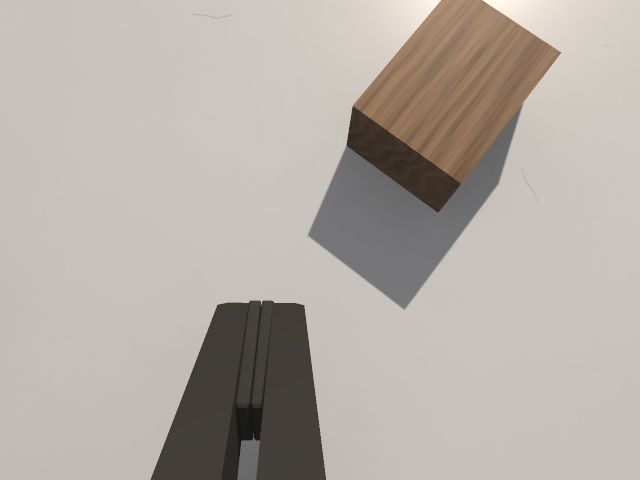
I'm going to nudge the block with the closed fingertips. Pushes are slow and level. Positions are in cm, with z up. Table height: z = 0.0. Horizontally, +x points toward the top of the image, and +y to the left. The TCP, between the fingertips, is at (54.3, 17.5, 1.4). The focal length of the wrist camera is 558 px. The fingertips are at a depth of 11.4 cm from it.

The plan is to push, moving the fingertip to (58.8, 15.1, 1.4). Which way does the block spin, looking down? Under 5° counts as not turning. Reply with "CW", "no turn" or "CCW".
CW

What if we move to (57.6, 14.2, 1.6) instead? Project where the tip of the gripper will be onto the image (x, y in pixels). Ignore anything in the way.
(420, 162)
